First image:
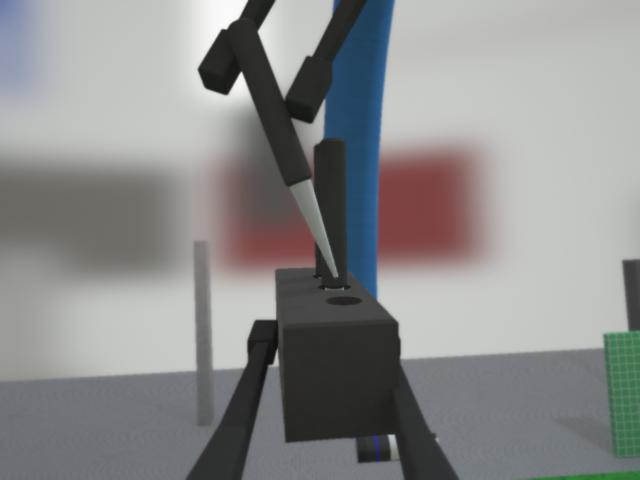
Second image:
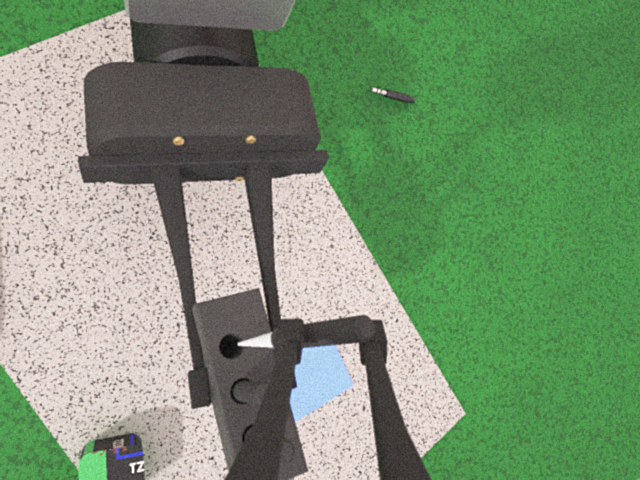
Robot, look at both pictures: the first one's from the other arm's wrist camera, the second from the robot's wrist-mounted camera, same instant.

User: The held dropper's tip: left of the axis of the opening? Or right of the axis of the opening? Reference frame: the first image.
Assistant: Left
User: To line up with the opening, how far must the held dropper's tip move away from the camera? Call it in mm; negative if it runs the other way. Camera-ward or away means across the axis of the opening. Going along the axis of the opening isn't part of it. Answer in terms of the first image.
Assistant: 0.2
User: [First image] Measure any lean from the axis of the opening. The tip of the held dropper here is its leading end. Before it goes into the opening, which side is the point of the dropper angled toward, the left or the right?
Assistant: It's angled toward the right.
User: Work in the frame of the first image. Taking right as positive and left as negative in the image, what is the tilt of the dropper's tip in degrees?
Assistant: 20°
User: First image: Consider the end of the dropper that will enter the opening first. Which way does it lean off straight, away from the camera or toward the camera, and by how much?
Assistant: Toward the camera, 3°
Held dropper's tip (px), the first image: (336, 276)
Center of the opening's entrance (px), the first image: (343, 300)
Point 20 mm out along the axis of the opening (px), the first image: (343, 229)
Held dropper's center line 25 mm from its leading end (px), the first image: (303, 192)
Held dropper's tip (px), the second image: (239, 343)
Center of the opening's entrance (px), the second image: (231, 346)
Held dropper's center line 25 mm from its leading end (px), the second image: (274, 339)
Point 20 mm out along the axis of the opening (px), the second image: (239, 343)
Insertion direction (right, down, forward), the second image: [-0.33, 0.27, 0.91]
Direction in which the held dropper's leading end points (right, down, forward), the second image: [-0.64, 0.23, 0.74]
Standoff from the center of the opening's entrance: 6.8 mm
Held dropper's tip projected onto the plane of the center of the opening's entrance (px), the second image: (236, 345)
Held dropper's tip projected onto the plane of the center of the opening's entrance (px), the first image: (336, 301)
